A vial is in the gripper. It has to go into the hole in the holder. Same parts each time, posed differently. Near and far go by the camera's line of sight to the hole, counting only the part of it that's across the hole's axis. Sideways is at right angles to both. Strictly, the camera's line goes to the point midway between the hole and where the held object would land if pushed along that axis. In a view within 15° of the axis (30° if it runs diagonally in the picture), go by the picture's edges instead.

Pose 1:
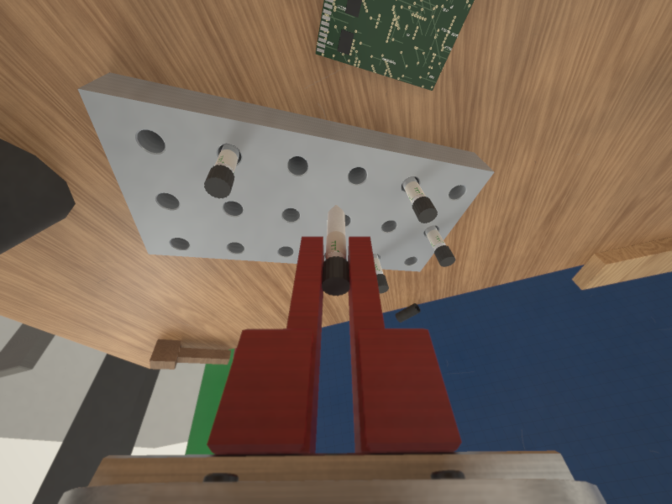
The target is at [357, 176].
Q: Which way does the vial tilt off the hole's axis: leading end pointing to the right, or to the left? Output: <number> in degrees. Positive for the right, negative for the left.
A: 5

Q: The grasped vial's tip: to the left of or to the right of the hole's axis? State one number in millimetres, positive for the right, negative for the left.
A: -16

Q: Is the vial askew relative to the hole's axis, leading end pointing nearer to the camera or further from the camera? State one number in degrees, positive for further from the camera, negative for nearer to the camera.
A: 7

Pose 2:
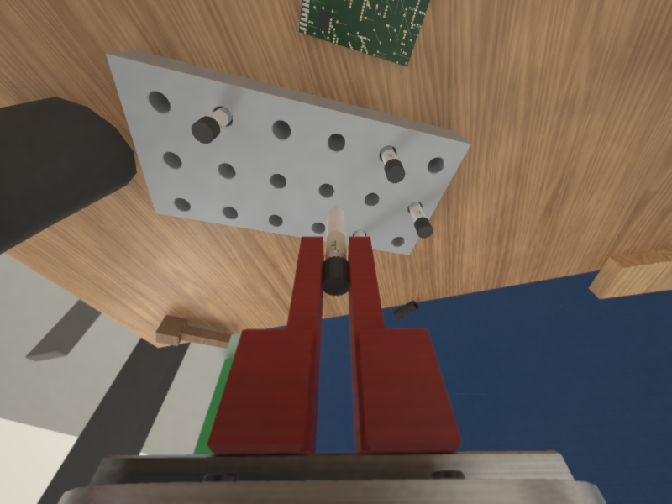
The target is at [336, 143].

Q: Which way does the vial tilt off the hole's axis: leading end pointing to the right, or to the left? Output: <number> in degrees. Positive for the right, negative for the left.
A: 0

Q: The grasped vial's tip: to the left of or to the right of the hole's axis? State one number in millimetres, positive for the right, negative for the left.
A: 0

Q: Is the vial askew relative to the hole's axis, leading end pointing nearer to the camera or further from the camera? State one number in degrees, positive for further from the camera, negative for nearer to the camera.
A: 0

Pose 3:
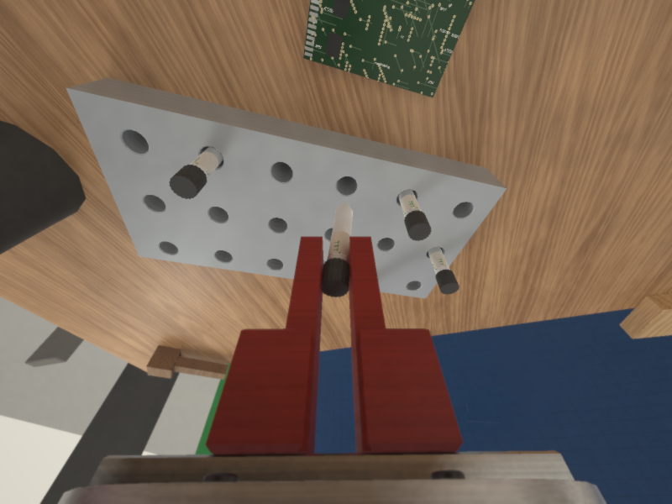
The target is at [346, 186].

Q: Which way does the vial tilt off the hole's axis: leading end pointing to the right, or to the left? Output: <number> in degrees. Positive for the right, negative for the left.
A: 5

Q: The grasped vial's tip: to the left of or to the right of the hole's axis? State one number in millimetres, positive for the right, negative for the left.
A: -1

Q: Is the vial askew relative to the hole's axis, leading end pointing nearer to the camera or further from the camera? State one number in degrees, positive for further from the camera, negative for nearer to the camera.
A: -3

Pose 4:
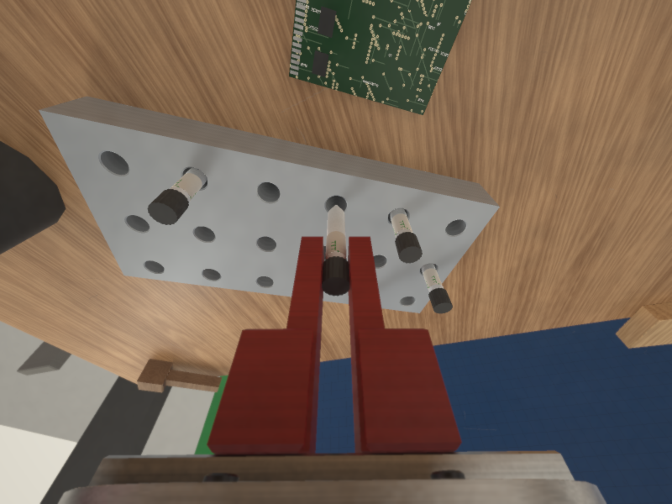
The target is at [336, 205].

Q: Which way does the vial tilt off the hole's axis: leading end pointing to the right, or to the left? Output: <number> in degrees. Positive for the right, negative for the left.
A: 0

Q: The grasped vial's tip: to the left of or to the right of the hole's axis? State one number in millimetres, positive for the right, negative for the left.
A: 0

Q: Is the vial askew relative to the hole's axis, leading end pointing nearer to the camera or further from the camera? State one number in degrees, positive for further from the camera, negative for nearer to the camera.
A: 0

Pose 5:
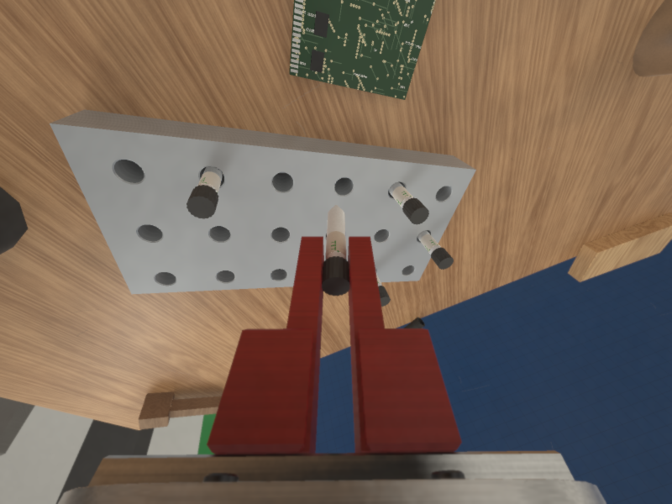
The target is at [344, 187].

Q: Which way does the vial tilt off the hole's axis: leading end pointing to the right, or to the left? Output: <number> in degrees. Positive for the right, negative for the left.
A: 12

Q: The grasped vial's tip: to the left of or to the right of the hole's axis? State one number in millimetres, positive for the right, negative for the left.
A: -9

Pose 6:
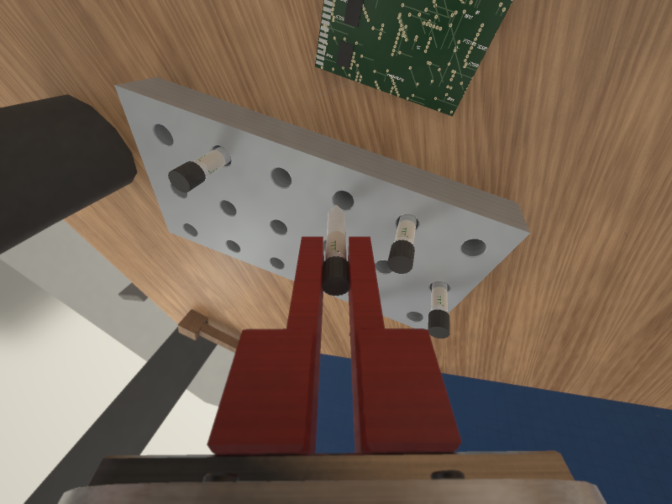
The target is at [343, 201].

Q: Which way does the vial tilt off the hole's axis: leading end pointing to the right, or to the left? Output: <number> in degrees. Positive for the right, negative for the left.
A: -16

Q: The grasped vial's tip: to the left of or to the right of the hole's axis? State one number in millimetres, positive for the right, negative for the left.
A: -2

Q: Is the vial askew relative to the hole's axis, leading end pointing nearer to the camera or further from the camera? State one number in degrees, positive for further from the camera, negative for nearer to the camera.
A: 8

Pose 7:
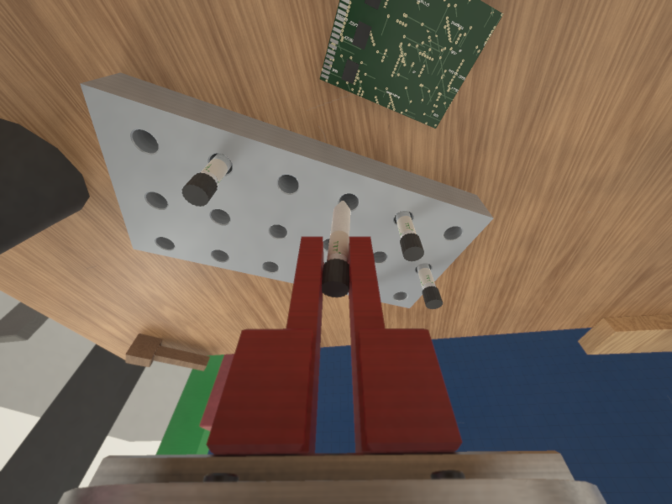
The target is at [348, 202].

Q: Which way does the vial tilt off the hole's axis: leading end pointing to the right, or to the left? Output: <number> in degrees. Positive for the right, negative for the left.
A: 3

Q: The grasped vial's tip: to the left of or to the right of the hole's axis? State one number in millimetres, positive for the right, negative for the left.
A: -3

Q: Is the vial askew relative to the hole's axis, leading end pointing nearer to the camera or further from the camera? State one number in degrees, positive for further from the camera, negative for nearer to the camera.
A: -3

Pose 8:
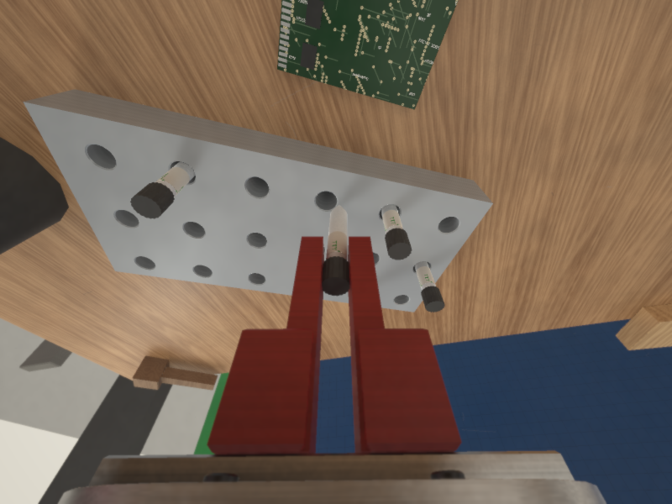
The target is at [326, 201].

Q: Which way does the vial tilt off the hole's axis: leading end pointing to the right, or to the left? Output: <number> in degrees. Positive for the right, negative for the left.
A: 1

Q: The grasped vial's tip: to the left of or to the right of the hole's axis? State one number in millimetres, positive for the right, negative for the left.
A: 7
